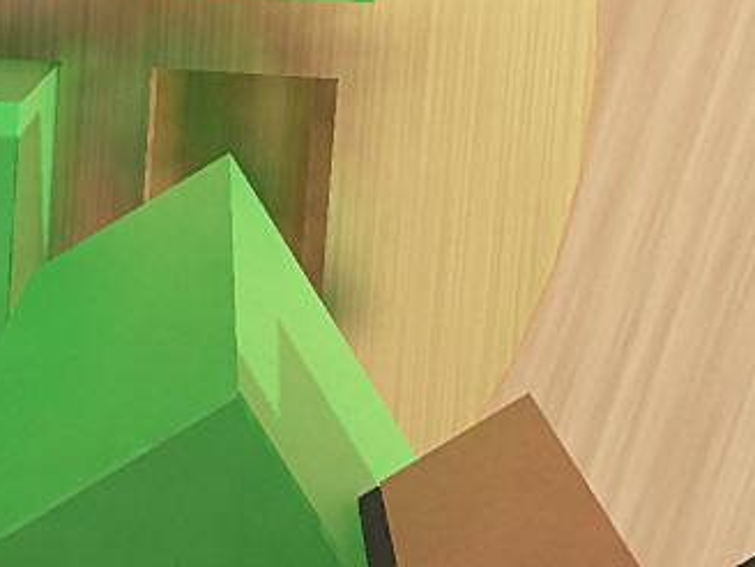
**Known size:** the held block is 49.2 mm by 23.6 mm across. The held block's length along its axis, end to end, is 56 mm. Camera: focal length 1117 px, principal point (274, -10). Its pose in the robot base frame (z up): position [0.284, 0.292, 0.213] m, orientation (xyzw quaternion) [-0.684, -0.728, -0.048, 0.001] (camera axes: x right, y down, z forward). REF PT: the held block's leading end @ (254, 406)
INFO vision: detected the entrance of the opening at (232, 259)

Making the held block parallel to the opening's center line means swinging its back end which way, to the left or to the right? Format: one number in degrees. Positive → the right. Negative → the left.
1.1

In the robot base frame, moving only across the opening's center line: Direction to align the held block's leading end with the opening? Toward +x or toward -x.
-x

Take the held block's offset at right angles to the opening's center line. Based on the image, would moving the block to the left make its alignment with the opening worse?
No

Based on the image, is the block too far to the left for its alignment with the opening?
No

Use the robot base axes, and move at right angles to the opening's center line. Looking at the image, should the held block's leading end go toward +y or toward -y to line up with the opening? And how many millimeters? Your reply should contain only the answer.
2 mm -y

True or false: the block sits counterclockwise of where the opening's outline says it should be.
True.

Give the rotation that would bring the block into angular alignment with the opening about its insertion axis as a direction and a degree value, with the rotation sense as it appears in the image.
clockwise 35.0 deg

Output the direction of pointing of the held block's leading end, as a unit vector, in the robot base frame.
[-0.01, 0.02, -1.00]

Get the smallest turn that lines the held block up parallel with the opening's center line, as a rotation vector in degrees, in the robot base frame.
[-1, -1, 0]

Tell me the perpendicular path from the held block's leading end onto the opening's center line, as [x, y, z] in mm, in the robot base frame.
[-5.6, -1.7, 0.0]

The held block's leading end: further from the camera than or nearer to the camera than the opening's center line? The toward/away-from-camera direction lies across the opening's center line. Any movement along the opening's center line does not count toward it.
Further

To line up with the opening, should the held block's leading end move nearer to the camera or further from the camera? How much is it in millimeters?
6 mm nearer

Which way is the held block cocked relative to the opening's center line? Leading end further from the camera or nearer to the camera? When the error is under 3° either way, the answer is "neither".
neither
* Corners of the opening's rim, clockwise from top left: (152, 67), (338, 78), (310, 445), (128, 438)
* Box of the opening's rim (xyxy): [128, 67, 338, 445]
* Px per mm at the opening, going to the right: 7.5
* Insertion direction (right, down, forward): [-0.07, -0.07, 1.00]
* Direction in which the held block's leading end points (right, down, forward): [-0.05, -0.08, 1.00]
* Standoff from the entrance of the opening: 32 mm
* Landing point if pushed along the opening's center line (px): (242, 301)
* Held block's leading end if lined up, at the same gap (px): (241, 354)
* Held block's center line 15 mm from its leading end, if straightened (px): (261, 478)
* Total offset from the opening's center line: 6 mm
